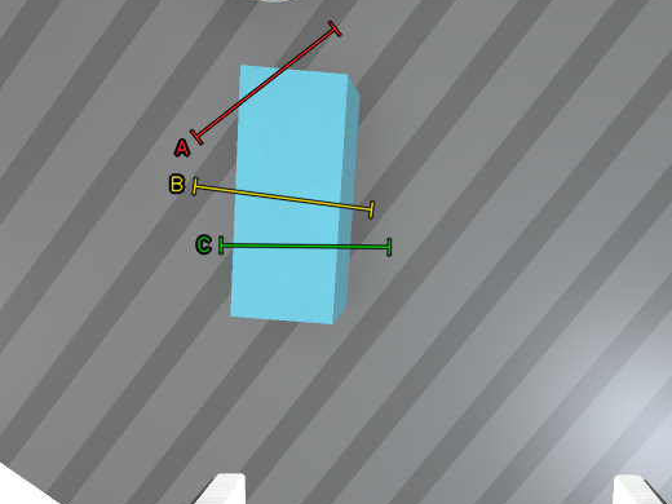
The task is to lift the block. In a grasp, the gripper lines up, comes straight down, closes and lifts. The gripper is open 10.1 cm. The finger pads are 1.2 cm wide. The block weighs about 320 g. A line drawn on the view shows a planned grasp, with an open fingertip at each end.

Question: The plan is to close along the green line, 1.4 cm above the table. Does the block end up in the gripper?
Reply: Yes
